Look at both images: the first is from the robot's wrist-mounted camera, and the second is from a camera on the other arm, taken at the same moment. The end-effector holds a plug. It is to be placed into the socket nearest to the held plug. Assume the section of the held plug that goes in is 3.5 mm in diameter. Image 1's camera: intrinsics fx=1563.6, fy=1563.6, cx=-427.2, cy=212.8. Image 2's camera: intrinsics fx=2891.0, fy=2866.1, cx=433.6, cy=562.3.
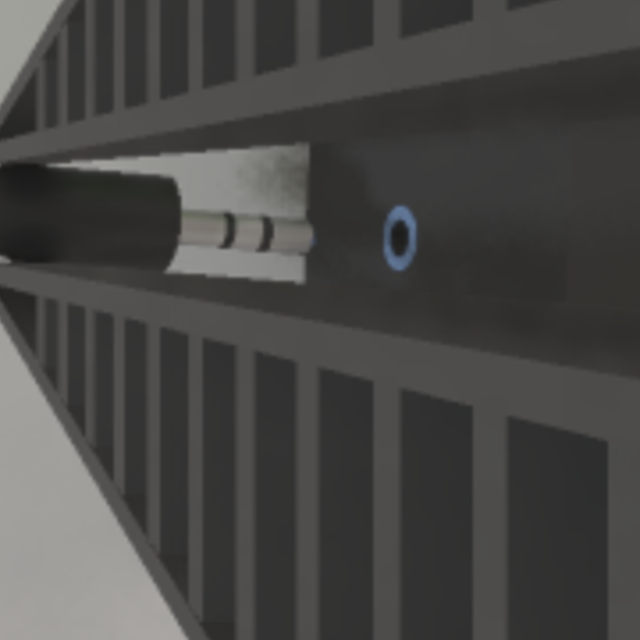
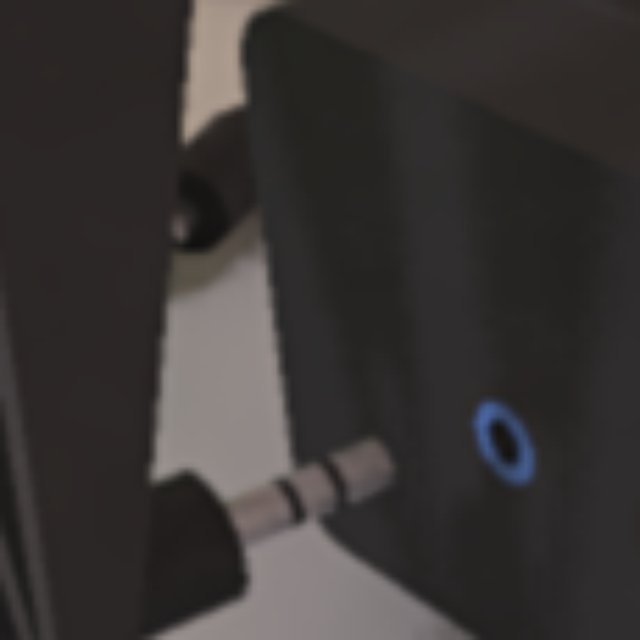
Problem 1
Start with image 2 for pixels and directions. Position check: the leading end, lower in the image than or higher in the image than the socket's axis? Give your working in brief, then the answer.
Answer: Leading end at (385,459), socket at (504,442)
Gap along the axis ≈ 10.3 mm
Pushed straight in, it lands at (503,405)
Its miss has a component of 34.3 px up in the image
Scale that way ≈ 14.09 px/mm
Offset = 34.3 / 14.09 = 2.4 mm
Answer: Higher
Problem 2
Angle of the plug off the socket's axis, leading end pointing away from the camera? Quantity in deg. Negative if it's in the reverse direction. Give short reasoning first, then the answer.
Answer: If it were straight, the plug would be seen about 62° from end-on
It's seen about 65° from end-on
Its tail end leans 65 - 62 = 3° away from the camera, so its leading end points toward the camera
Answer: -3
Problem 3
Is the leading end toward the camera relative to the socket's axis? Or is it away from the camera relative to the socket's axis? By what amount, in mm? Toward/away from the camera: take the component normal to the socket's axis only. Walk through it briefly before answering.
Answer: Image 2: leading end at (385,459), socket at (504,442)
Image 1: leading end at (309,237), socket at (400,238)
Let g be the gap along the axis, d the offset away from image 2's camera, and s the offset downward in image 2
s ≈ -2.4 mm
In image 2 it looks 7.9 mm out along the axis: 0.86 g + 0.5 d = 7.9
In image 1 it looks 0.3 mm across the axis (down is positive): -0.82 d + 0.58 s = 0.3
Solving: g = 10.4 mm, d = -2.1 mm
Answer: Toward, 2.1 mm
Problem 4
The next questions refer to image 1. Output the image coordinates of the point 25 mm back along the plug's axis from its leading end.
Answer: (49,214)
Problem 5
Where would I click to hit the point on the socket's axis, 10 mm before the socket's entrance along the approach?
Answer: (298,234)
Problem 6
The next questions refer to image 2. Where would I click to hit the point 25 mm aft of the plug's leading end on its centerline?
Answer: (66,598)
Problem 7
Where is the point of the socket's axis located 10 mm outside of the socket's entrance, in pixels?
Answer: (391,495)
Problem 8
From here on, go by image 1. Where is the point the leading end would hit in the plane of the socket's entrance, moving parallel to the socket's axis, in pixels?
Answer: (417,241)
